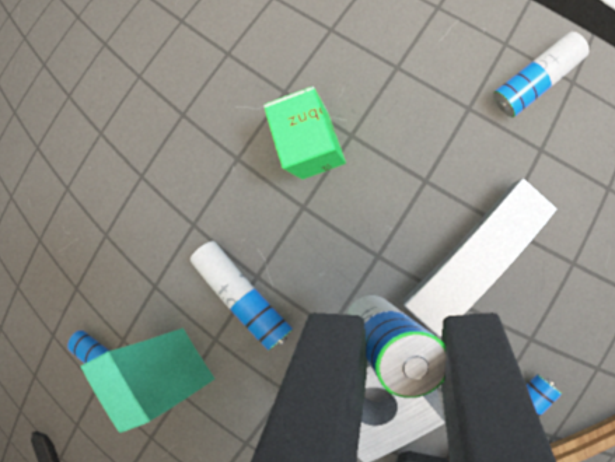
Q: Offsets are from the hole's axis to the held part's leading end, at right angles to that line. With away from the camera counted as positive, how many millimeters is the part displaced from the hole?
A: -33.1 mm
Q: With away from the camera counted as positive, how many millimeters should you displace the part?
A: 33.1 mm
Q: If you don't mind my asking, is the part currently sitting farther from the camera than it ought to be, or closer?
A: closer
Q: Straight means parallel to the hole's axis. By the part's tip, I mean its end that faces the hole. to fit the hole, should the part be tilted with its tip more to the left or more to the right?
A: right
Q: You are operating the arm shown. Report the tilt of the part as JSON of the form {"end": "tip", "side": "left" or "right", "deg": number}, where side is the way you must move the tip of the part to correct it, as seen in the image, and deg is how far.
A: {"end": "tip", "side": "right", "deg": 13}
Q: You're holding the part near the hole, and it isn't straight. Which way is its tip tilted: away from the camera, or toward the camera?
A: away
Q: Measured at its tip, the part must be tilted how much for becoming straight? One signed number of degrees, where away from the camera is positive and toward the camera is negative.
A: -3°
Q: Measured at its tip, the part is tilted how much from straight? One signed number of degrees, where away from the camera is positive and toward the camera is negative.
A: +3°
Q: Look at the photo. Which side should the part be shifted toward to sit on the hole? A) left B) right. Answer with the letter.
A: B
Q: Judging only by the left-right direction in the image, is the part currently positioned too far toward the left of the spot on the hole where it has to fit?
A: Yes
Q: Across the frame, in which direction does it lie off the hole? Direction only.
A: left
